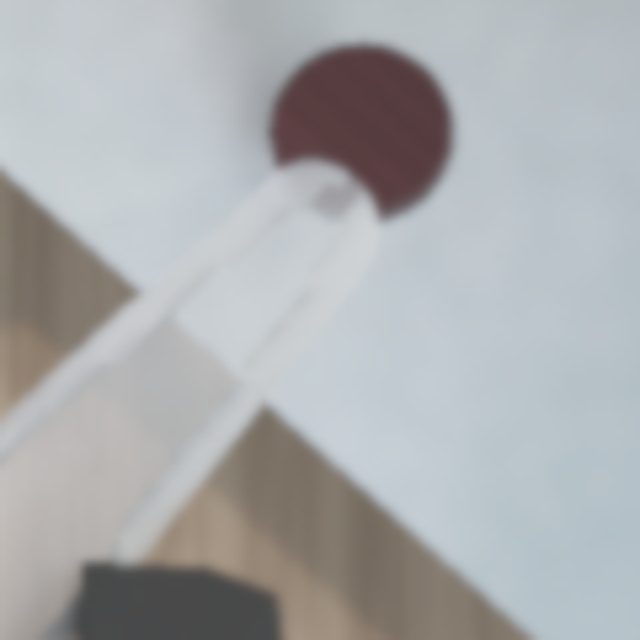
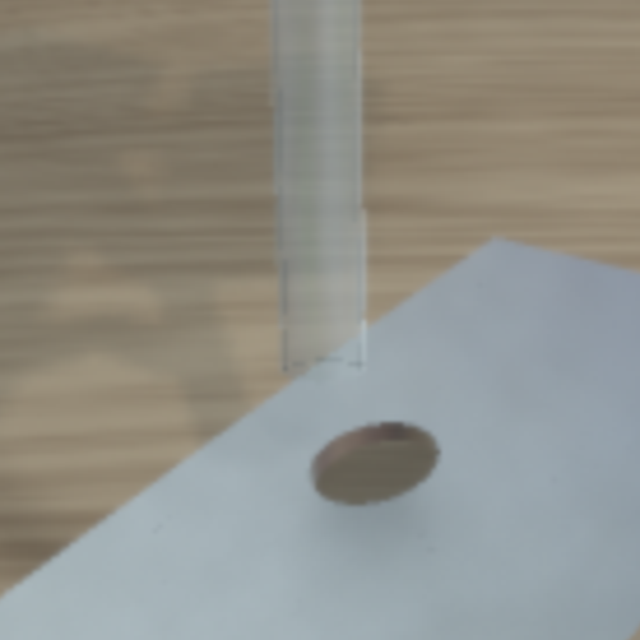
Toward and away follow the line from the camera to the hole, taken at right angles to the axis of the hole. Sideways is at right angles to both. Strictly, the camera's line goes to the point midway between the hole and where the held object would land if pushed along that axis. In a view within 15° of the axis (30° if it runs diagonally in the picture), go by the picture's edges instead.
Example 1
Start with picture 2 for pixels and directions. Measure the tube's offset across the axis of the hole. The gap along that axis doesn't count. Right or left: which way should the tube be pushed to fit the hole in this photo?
It should be pushed to the right.
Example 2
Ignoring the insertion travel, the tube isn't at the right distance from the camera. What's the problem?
It's too far from the camera.
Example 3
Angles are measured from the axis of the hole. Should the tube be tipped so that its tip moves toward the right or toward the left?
Its tip should move toward the right.
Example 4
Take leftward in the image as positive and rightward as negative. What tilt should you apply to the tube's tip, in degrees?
-13°
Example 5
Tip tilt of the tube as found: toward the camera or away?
As found, the tip is tilted 16° toward the camera.
